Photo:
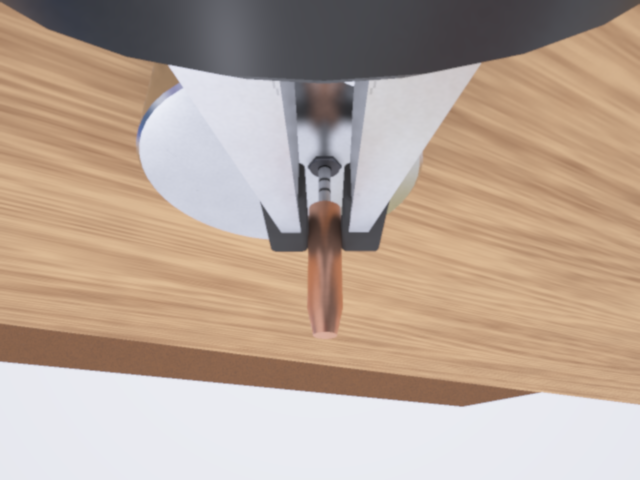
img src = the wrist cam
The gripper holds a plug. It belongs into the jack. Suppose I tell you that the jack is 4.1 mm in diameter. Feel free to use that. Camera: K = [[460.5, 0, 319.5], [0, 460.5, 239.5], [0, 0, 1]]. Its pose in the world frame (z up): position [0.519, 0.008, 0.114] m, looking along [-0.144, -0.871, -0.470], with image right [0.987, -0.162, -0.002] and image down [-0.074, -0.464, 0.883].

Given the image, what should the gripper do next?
It's lined up and straight, so push it straight in.
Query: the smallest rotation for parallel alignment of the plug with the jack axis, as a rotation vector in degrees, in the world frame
[0, 0, 0]
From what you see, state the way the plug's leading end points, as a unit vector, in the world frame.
[0.00, 0.00, -1.00]
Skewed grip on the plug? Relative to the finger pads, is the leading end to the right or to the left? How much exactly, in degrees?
0°
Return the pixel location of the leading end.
(324, 169)
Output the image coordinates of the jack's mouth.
(324, 169)
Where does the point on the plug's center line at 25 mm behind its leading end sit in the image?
(324, 243)
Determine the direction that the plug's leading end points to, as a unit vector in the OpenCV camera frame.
[0.00, -0.88, 0.47]
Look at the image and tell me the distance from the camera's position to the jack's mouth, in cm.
13.9 cm
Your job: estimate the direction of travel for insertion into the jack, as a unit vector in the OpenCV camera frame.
[0.00, -0.88, 0.47]
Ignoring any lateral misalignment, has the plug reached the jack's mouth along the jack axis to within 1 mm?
Yes
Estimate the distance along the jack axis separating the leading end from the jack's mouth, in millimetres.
0.2
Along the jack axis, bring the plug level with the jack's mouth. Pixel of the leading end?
(324, 168)
